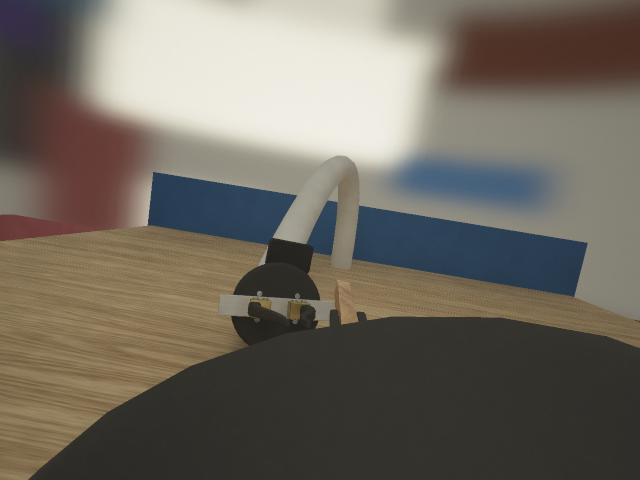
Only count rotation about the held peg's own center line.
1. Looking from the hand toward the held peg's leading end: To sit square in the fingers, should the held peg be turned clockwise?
no

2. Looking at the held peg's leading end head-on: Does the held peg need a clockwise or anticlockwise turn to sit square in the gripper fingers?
clockwise
